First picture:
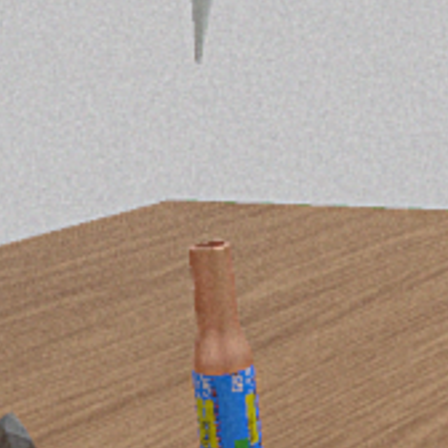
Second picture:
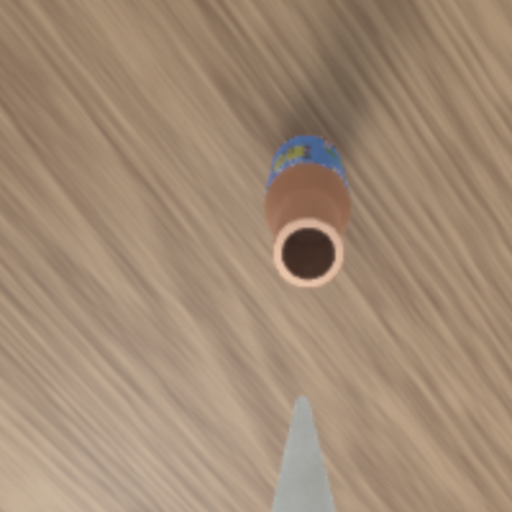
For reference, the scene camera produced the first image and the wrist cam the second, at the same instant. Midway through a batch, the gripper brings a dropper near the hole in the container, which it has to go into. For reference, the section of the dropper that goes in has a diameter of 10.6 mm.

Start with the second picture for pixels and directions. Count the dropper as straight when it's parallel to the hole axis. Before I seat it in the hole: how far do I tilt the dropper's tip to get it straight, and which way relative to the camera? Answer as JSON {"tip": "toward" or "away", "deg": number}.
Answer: {"tip": "away", "deg": 10}

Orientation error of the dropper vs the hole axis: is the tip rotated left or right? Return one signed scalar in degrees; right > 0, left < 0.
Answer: 0

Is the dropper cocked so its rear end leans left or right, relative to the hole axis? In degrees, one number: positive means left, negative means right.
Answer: 0

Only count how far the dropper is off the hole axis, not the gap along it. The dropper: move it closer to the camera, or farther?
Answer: Closer

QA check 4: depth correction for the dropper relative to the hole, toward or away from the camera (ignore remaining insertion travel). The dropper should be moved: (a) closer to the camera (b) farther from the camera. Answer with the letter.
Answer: a
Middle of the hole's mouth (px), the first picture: [209, 244]
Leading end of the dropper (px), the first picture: [198, 64]
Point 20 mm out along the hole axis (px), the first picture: [204, 197]
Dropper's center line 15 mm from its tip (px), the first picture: [200, 26]
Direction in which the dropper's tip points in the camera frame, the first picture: [-0.06, 0.99, 0.14]
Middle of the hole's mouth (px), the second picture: [308, 254]
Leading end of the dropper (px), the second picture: [302, 401]
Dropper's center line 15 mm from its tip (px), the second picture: [302, 461]
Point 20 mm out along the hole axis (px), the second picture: [308, 279]
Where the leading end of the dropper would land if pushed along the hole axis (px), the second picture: [302, 267]
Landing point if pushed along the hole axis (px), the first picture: [217, 244]
